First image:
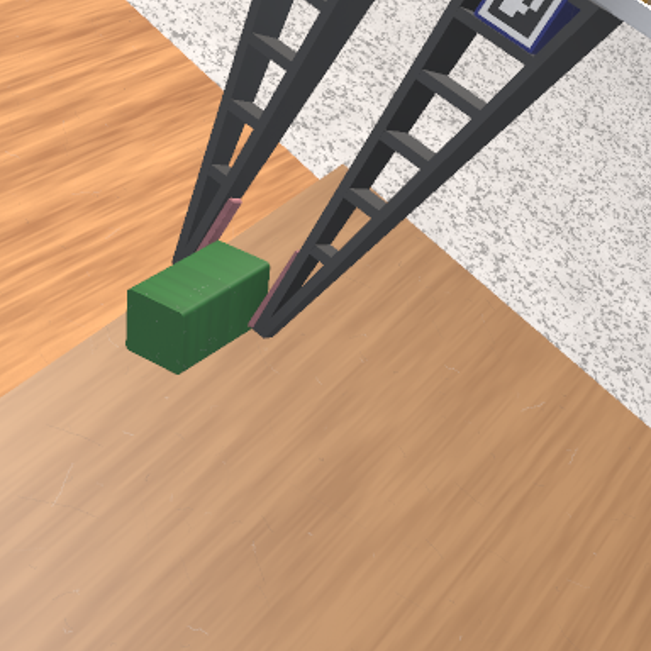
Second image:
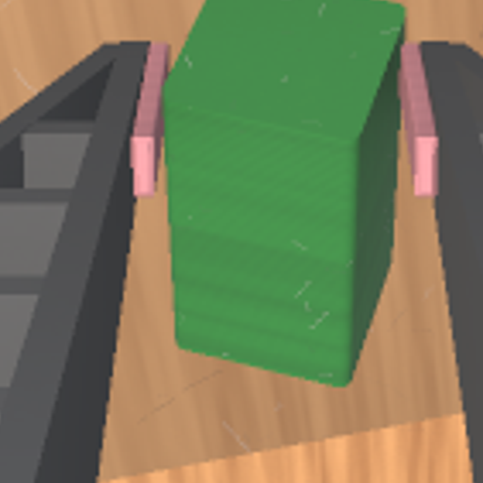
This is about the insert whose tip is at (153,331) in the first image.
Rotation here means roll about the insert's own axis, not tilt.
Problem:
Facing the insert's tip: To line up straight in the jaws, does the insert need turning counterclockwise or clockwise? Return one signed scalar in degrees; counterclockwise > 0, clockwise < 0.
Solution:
-17

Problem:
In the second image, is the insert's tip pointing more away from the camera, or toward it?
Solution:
away
